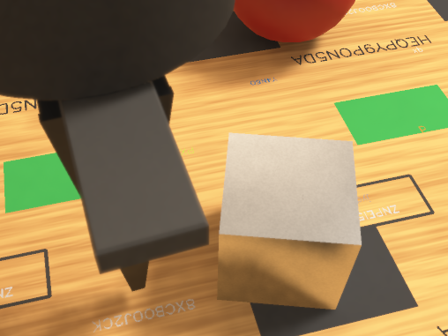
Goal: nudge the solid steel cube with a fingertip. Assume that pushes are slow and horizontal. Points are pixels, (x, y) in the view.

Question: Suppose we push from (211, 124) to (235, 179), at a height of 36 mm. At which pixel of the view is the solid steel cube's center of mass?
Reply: (283, 222)

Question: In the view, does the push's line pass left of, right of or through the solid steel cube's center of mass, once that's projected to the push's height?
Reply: Left of it

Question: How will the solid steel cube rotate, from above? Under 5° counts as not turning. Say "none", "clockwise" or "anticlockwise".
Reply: anticlockwise
